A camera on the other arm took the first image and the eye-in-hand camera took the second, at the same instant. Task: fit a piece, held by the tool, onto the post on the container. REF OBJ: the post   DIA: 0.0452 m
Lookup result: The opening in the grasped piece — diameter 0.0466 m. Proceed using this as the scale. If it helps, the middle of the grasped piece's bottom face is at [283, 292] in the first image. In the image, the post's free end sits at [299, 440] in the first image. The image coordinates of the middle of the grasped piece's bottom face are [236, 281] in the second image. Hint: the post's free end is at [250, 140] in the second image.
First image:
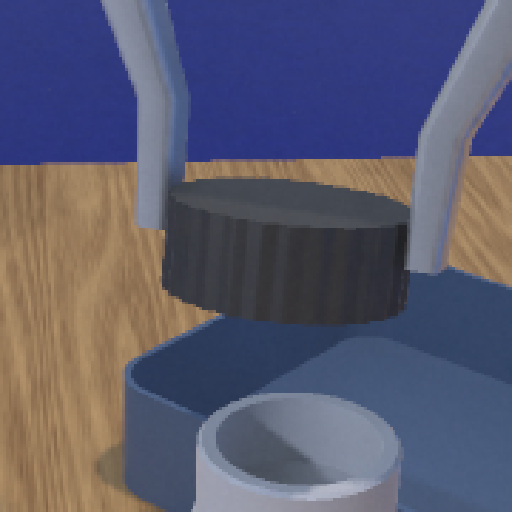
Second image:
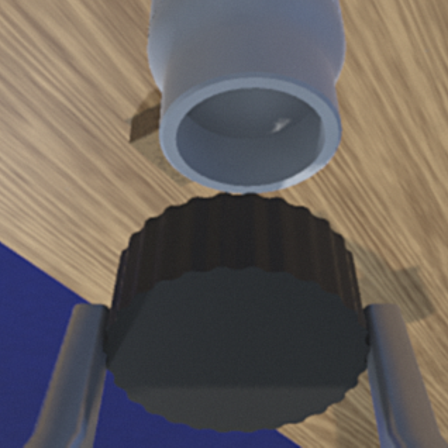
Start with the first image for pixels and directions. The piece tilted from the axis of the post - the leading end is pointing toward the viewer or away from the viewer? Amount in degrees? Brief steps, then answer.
If it were straight, the piece would be seen about 65° from end-on
It's seen about 76° from end-on
Its tail end leans 76 - 65 = 11° away from the viewer, so its leading end points toward the viewer
Answer: 11° toward
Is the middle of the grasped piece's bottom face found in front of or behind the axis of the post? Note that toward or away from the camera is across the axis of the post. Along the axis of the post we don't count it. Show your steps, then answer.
The first image: leading end at [283, 292], post at [299, 440]
The second image: leading end at [236, 281], post at [250, 140]
Let g be the gap along the axis, d the offset away from the first image's camera, and s the offset to the right in the first image
s ≈ -5.2 mm
In the first image it looks 30.3 mm out along the axis: 0.86 g + 0.51 d = 30.3
In the second image it looks 29.9 mm out along the axis: 0.76 g - 0.63 d - 0.17 s = 29.9
Solving: g = 36.5 mm, d = -2.1 mm
Answer: In front
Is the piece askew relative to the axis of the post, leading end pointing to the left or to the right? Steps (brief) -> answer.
Leading end at [283, 292]
10 mm back along its center line: [288, 245]
If it were straight, that would be at [285, 248]
The difference has a component of 2.1 px to the right
At about 4.88 px/mm, that's 2.1 / 4.88 = 0.4 mm
Its tail end leans asin(0.4 / 10) = 2° that way, so its leading end points to the left
Answer: Left
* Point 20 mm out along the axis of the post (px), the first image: [304, 359]
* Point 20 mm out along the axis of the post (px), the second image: [253, 207]
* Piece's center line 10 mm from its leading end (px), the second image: [236, 319]
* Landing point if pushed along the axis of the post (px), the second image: [233, 150]
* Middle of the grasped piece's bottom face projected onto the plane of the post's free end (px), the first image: [275, 443]
